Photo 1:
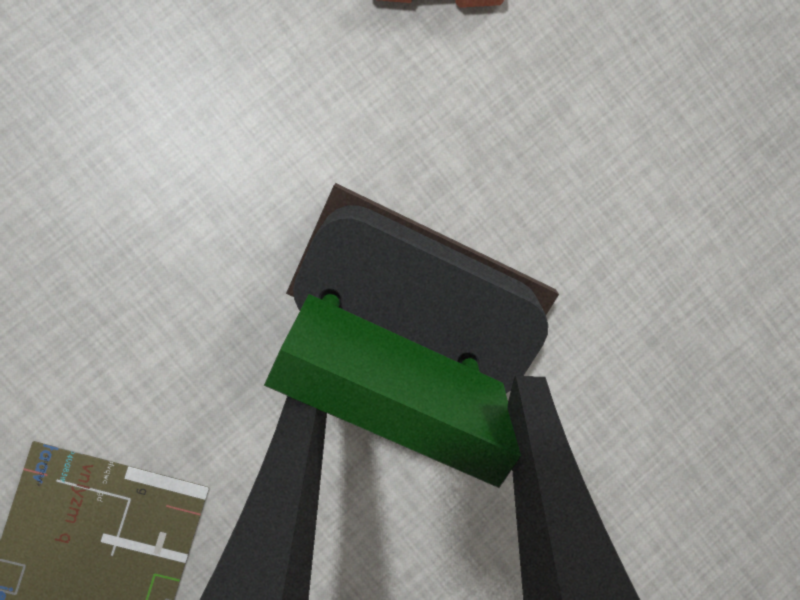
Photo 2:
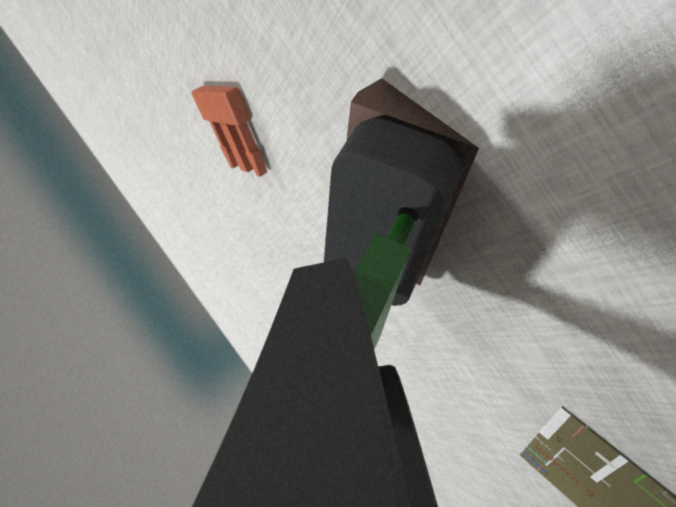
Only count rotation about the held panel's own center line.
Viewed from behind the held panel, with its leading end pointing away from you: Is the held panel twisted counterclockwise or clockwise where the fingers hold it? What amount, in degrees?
Clockwise, 25°
